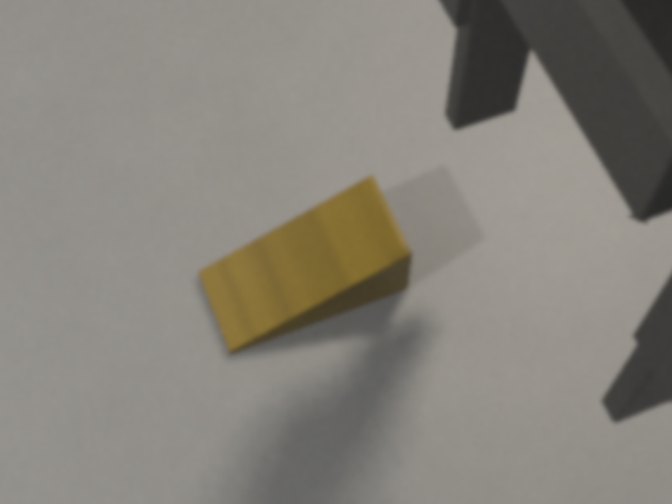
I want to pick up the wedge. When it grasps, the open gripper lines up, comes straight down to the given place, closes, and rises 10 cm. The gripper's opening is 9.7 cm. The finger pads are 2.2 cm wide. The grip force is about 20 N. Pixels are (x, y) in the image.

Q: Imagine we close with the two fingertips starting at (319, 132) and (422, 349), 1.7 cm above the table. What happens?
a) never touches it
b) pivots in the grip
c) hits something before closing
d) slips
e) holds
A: e
